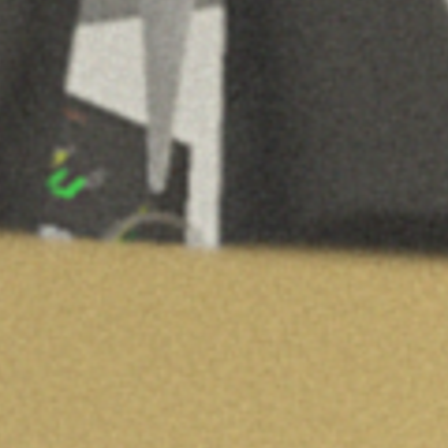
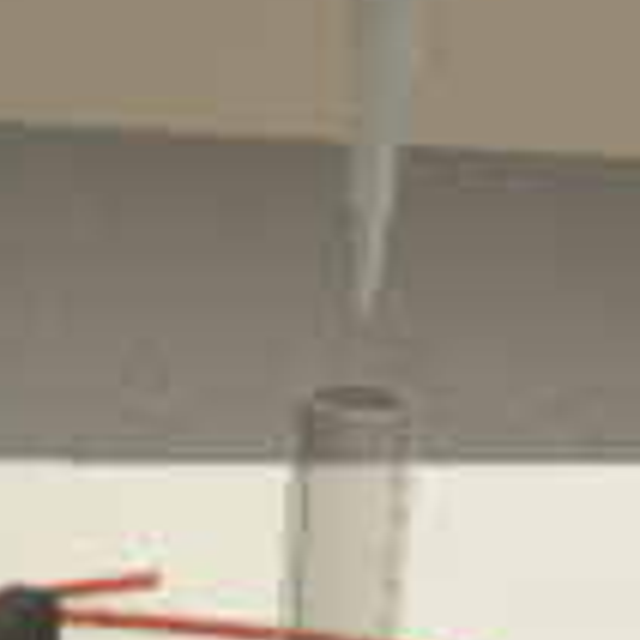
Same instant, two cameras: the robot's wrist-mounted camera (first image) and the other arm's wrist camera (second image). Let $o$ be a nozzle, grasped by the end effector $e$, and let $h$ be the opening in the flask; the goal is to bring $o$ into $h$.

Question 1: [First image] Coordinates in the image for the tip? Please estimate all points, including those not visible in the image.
[157, 186]
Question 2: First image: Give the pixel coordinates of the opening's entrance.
[153, 249]
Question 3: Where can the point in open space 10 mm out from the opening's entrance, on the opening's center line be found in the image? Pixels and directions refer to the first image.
[157, 187]
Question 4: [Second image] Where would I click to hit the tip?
[364, 310]
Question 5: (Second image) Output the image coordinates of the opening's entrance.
[357, 397]
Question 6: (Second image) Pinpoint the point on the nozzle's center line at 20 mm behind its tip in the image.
[378, 129]
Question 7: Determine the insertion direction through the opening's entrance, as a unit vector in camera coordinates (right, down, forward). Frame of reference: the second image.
[-0.11, 0.93, 0.35]
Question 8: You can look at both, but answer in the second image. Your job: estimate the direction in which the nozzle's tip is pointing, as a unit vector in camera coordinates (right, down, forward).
[-0.11, 0.93, 0.35]
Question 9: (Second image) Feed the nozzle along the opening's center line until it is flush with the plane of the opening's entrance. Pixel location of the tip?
[357, 397]
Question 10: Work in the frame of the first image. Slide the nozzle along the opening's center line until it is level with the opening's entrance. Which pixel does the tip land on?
[153, 249]
